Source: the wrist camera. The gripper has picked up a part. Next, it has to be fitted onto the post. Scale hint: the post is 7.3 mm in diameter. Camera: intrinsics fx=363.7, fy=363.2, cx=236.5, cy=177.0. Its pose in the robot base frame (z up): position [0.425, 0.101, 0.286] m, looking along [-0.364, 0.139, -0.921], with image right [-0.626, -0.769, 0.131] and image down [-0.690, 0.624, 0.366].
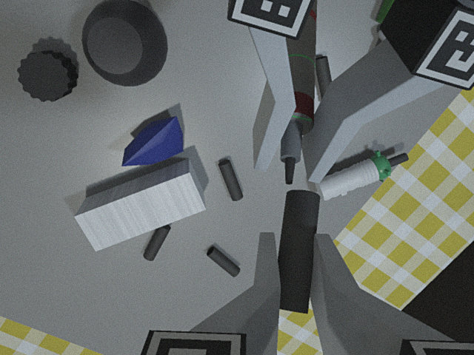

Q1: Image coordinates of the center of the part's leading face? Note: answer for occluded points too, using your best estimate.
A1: [303, 194]
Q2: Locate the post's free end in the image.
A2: [288, 183]
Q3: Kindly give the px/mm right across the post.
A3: 3.2
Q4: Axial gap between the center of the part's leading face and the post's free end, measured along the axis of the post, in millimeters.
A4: 3.0 mm
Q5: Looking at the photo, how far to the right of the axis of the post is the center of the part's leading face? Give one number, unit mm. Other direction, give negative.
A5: 4.6
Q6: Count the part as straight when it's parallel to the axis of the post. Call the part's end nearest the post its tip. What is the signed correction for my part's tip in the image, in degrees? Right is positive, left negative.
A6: -4°
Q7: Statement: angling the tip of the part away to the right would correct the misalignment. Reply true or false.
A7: false
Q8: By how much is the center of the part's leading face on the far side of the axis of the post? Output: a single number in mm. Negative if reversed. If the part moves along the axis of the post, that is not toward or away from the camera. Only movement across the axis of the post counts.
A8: 1.2
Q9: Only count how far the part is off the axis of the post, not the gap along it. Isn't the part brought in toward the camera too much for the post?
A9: No
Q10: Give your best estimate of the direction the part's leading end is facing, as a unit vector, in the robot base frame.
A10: [0.45, -0.68, -0.58]
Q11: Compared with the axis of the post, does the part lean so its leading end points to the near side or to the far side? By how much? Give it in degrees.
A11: Near side, 8°
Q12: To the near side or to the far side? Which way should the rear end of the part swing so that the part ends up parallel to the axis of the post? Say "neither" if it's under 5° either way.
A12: Near side
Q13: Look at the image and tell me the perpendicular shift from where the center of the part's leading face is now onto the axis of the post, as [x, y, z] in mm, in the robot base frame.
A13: [3.6, 3.1, -0.6]
